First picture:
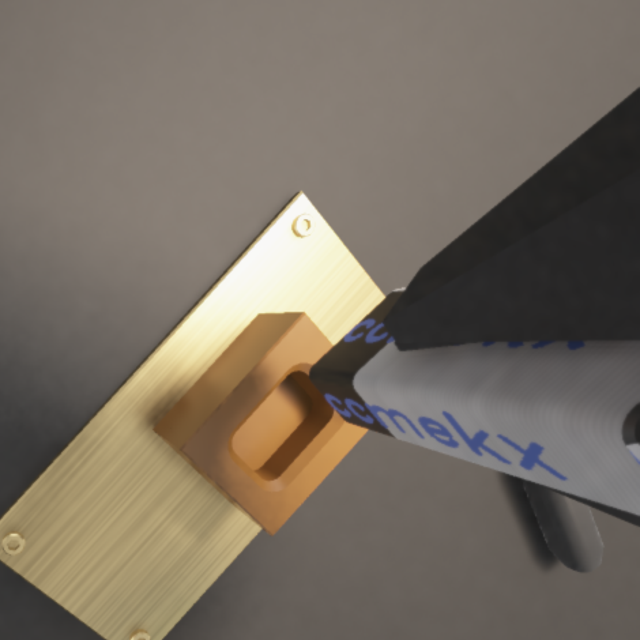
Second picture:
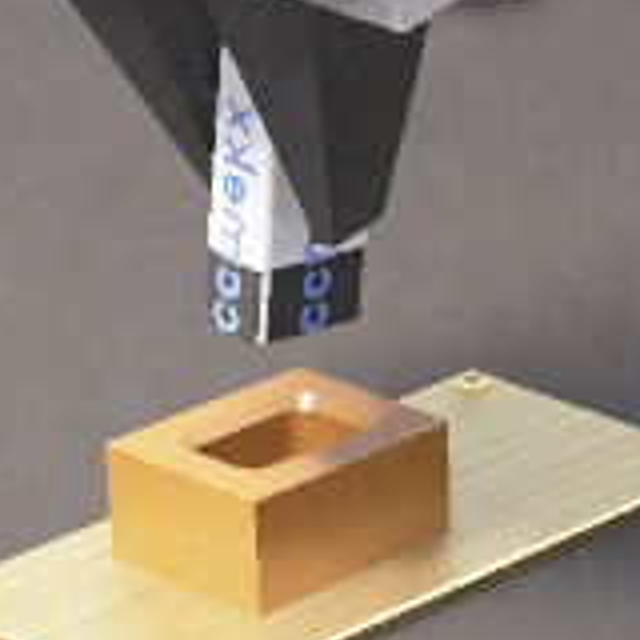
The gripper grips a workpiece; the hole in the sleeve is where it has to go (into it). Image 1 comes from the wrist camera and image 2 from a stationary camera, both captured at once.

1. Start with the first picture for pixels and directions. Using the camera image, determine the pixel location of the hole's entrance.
(288, 428)

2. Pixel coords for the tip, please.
(373, 357)

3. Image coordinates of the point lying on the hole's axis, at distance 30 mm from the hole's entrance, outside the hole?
(419, 477)

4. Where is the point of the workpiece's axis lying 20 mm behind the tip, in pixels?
(503, 368)

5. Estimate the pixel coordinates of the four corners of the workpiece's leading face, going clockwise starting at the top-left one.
(302, 373), (398, 283), (443, 341), (349, 428)

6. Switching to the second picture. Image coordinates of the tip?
(281, 319)

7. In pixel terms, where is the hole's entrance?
(277, 430)

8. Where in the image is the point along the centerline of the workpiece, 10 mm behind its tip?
(286, 247)

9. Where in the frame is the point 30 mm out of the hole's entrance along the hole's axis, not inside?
(268, 221)

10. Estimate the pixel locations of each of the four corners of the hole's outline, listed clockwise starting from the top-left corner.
(182, 440), (298, 394), (371, 420), (256, 468)

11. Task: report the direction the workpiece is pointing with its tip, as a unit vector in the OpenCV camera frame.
[-0.10, 0.90, 0.43]

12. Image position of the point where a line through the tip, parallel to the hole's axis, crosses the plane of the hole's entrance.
(288, 477)

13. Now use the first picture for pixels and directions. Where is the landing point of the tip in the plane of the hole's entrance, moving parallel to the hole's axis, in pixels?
(284, 348)

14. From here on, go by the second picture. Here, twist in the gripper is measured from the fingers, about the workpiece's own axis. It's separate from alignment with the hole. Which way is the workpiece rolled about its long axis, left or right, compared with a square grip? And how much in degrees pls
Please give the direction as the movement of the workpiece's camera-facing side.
0.2 deg right

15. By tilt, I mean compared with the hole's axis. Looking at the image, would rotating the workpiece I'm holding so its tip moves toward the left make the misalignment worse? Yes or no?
Yes

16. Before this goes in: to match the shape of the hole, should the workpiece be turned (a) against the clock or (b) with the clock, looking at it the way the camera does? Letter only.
a

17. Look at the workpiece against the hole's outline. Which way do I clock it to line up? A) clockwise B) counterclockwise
B

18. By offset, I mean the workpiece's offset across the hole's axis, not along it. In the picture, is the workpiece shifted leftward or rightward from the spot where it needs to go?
It's shifted rightward.

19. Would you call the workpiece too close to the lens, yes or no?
Yes
